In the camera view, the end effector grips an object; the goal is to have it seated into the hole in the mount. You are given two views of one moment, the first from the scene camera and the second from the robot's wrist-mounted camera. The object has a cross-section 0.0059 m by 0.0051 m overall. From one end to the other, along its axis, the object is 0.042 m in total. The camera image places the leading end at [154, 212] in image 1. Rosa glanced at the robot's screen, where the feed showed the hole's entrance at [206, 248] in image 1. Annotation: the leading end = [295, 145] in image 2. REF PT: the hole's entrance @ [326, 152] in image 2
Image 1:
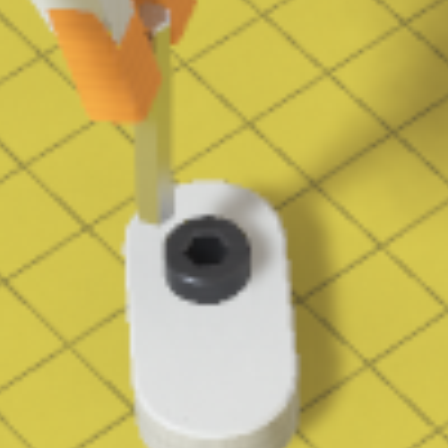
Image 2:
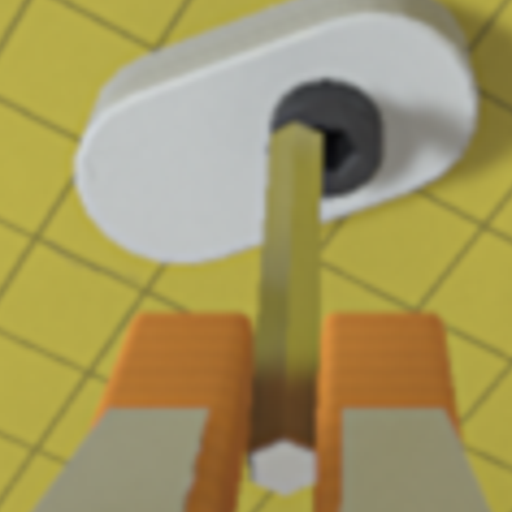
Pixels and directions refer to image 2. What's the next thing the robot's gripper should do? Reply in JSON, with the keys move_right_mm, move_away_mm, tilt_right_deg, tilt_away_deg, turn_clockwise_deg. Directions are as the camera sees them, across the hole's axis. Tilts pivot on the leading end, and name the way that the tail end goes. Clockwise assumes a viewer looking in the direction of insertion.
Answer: {"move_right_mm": 3.3, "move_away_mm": 6.3, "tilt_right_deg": -1, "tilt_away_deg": -2, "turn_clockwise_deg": -22}

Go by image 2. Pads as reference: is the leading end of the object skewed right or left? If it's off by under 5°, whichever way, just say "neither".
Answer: neither
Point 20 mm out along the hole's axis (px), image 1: [200, 160]
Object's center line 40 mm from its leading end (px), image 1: [150, 24]
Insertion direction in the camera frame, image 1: [0.01, 0.54, 0.84]
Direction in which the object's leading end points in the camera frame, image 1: [-0.03, 0.54, 0.84]
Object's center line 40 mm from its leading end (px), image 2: [285, 448]
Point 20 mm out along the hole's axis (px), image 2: [323, 261]
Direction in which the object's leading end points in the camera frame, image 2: [-0.03, -0.42, 0.91]
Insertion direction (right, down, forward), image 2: [-0.01, -0.39, 0.92]
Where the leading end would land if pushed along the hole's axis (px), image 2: [298, 100]
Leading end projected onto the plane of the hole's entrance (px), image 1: [158, 252]
